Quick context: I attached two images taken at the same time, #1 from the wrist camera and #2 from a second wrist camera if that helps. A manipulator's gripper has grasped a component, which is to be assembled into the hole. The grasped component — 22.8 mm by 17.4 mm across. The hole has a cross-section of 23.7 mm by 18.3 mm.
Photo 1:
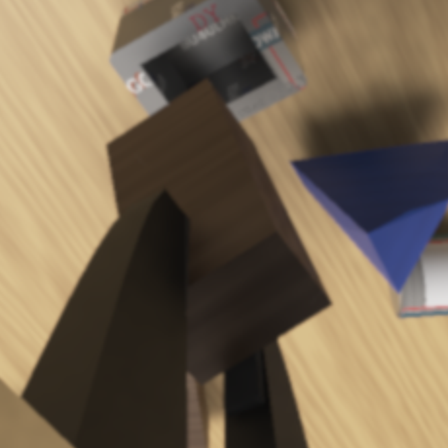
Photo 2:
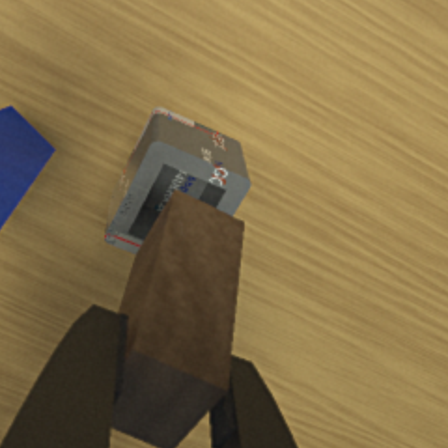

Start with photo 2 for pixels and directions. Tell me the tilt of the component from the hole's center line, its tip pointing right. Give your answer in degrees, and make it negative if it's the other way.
+10

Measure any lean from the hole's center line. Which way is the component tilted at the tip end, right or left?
Right

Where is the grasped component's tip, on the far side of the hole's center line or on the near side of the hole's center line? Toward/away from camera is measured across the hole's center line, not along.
near side

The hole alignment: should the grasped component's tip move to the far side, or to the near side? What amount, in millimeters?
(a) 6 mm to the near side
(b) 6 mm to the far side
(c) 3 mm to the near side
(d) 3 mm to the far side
b

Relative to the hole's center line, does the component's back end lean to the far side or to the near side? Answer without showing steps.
far side

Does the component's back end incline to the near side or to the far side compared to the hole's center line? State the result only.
far side

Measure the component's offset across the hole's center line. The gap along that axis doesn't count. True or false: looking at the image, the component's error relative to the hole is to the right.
True

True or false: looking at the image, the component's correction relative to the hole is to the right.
False

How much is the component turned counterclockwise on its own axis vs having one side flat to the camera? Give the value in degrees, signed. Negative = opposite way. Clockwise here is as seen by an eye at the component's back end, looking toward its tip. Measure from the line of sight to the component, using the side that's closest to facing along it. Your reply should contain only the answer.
-17
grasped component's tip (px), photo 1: (180, 142)
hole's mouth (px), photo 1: (209, 71)
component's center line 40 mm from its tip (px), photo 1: (229, 288)
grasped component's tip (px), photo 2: (188, 238)
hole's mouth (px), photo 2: (176, 212)
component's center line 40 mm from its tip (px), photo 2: (158, 382)
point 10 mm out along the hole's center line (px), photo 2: (176, 232)
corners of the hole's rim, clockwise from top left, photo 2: (163, 163), (226, 190), (187, 257), (127, 233)
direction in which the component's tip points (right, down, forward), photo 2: [0.16, -0.56, 0.81]
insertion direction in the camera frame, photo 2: [0.00, -0.45, 0.89]
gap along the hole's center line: 22 mm
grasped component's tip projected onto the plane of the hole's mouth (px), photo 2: (185, 192)
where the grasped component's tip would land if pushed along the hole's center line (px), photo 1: (183, 86)

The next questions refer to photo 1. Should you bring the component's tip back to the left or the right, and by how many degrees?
The right, 12°
